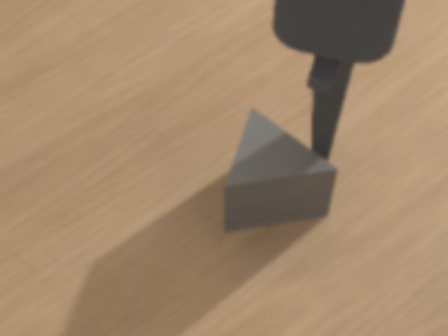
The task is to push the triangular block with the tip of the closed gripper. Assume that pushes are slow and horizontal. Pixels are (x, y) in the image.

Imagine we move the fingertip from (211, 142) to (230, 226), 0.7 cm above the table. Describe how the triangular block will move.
It slides, and turns counterclockwise by about 15° (seen from above).

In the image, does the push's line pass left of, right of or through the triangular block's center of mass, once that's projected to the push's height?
Left of it

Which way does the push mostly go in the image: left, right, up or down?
down
